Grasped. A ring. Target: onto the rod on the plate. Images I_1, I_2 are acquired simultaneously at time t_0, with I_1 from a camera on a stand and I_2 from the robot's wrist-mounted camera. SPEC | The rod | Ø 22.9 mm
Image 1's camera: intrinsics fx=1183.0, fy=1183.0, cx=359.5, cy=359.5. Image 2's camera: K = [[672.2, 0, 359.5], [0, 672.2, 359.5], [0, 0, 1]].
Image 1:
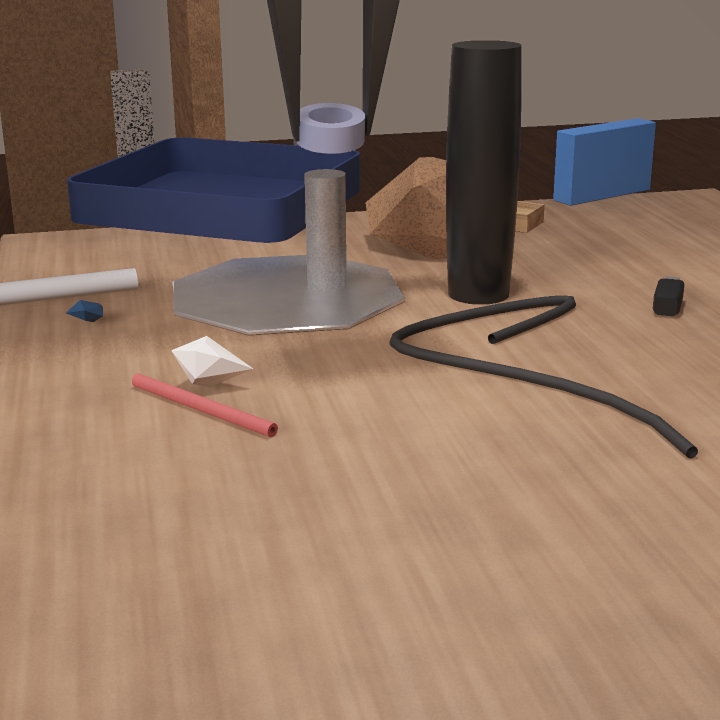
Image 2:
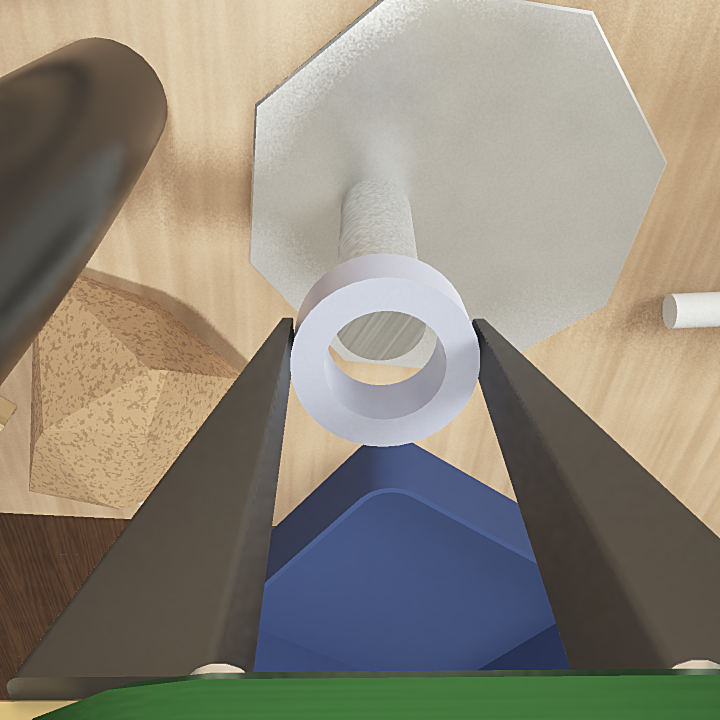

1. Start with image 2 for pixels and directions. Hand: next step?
Swing the ring's back end 10.1 deg away from the camera, pivoting on its leading end. Shift the ring 11 mm away from the camera. Then push it straight on.
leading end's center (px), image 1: x=330, y=140
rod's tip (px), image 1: x=324, y=173
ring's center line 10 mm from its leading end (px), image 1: x=330, y=123
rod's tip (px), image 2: x=380, y=324
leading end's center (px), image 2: x=381, y=336
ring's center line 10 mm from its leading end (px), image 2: x=384, y=357
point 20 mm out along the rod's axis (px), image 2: x=382, y=373
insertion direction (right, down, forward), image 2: [0.00, -0.60, 0.80]
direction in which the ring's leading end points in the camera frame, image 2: [-0.02, -0.45, 0.89]
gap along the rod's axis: 21 mm
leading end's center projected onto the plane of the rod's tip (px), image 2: x=379, y=286
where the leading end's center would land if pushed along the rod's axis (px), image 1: x=330, y=178
